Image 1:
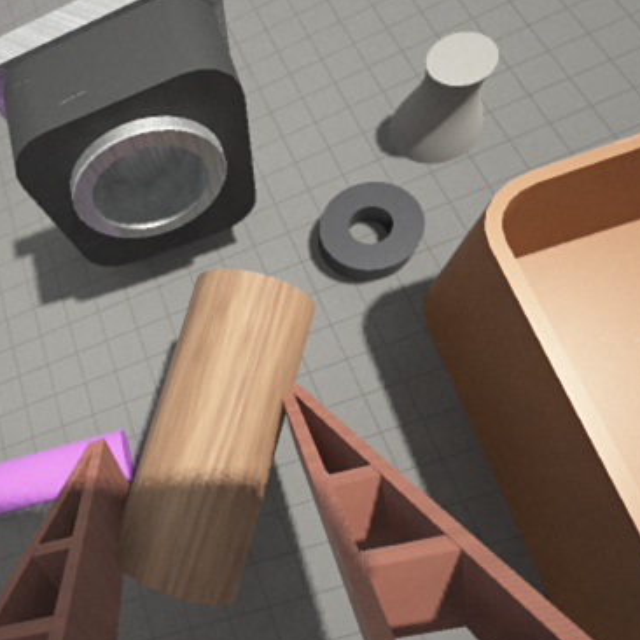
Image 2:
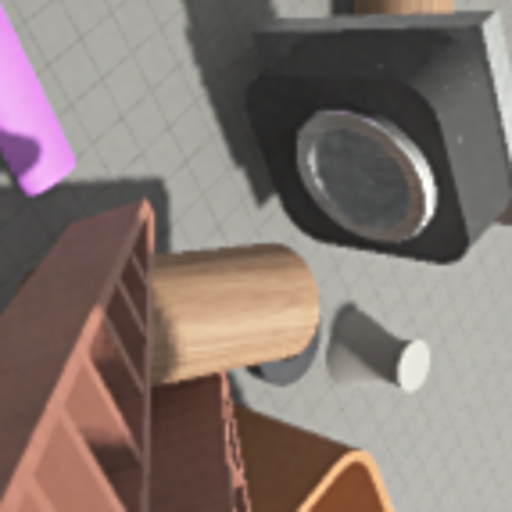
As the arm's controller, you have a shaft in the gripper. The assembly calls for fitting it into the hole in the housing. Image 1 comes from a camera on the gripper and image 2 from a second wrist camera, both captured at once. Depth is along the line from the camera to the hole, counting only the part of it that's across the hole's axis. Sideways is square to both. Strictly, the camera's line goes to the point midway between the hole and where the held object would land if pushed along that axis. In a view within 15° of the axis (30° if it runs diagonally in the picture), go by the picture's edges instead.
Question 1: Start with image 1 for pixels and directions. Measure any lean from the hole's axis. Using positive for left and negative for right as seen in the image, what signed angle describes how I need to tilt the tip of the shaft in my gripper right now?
31.7°
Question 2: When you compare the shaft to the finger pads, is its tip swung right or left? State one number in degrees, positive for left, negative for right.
-31.8
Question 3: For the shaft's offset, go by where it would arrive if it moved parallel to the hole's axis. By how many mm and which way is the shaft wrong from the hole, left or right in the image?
15.2 mm right
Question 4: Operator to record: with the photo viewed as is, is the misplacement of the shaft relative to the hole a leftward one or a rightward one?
Rightward
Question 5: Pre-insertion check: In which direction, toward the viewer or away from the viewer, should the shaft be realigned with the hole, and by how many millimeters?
Toward the viewer, 8.2 mm
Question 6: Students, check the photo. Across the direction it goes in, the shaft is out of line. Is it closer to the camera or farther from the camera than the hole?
Farther
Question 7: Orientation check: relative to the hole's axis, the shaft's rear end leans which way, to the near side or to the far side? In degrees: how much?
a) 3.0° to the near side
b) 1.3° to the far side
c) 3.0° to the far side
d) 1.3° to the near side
c
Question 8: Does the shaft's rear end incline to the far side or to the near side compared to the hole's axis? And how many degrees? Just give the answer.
Far side, 3.0°
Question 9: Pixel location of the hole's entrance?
(150, 191)
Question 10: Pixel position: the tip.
(254, 295)
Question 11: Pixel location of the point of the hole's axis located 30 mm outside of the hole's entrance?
(182, 312)
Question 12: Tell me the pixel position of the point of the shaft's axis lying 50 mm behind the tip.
(186, 523)
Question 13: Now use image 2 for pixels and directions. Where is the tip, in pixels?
(275, 300)
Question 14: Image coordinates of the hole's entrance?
(358, 179)
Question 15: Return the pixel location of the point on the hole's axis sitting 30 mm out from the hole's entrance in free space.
(277, 259)
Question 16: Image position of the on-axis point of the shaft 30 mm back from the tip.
(173, 316)
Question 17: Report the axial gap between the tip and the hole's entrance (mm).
27.7 mm
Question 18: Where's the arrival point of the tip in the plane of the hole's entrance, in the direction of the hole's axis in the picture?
(345, 228)
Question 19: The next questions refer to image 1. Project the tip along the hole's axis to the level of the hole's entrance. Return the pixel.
(220, 190)
